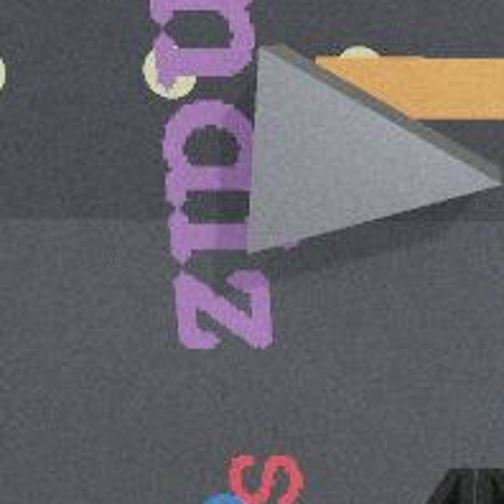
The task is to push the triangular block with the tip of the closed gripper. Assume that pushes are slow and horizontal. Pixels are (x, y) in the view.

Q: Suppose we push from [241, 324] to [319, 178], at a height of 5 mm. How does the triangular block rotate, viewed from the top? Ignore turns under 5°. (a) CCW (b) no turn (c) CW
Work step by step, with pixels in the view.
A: In the view, it goes mostly up.
The center of mass is at [344, 156]. Projected to the push's height, it's at [347, 153].
The push's line passes left of the center of mass.
Pushing up, left of the center of mass, turns it clockwise.
Answer: c
